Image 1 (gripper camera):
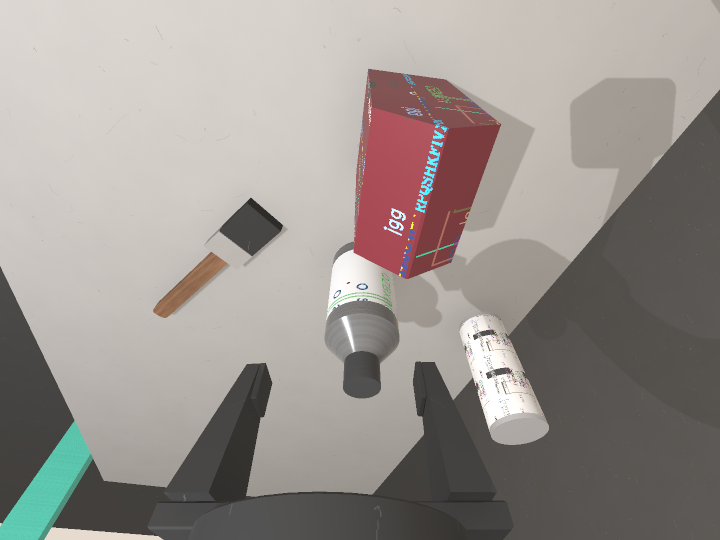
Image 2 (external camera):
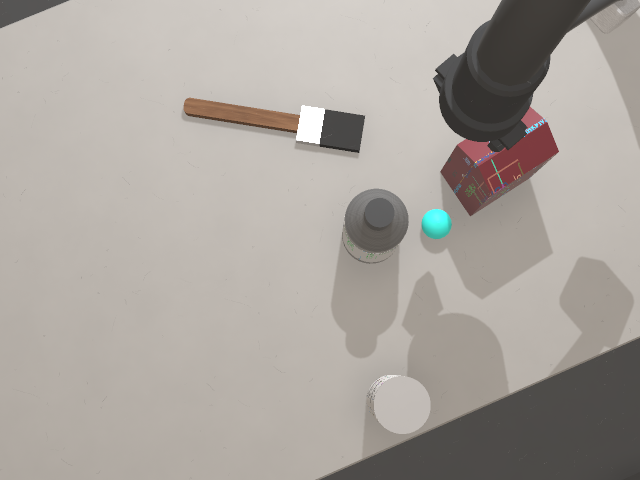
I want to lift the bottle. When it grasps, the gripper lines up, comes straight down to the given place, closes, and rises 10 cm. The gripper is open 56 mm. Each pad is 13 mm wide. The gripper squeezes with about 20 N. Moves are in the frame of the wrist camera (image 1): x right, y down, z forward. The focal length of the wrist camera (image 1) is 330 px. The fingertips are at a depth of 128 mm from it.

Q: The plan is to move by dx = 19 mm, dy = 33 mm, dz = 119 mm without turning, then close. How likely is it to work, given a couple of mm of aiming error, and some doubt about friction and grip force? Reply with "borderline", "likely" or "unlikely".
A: likely
